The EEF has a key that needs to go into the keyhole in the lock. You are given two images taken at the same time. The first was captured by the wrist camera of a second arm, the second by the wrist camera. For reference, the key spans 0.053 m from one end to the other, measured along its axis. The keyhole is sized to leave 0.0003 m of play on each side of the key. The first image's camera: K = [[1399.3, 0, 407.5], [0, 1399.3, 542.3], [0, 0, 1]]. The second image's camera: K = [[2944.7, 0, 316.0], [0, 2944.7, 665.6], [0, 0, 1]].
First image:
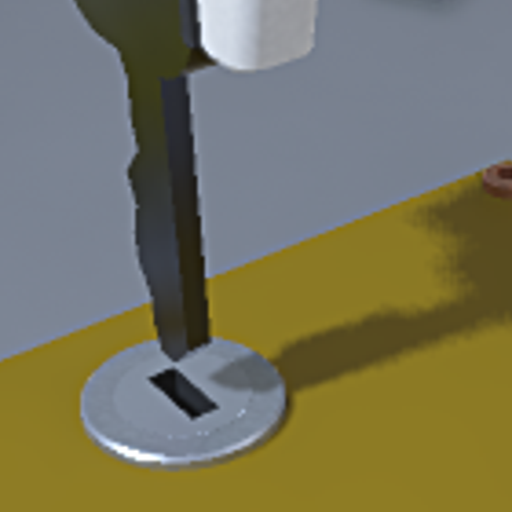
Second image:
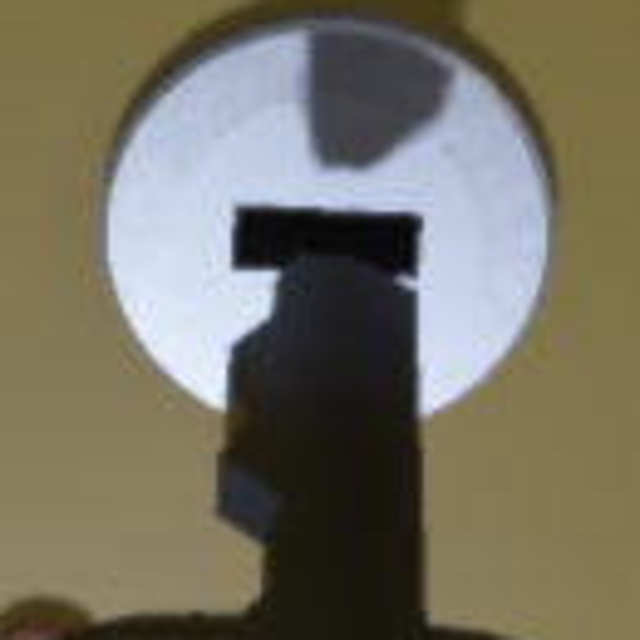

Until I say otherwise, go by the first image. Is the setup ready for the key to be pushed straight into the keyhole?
Yes. It's lined up and straight, so guide it straight in.
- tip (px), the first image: (180, 352)
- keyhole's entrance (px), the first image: (183, 393)
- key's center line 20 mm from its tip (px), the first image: (160, 172)
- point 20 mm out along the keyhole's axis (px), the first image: (164, 221)
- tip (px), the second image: (324, 283)
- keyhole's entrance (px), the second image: (326, 241)
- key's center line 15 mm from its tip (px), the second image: (319, 442)
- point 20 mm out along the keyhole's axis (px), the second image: (320, 447)
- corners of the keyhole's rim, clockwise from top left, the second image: (233, 202), (423, 213), (418, 279), (230, 269)
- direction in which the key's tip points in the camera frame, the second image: [0.02, -0.54, 0.84]
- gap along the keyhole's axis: 5.0 mm
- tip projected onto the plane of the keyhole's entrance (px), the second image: (325, 237)
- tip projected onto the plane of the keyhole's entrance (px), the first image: (184, 392)
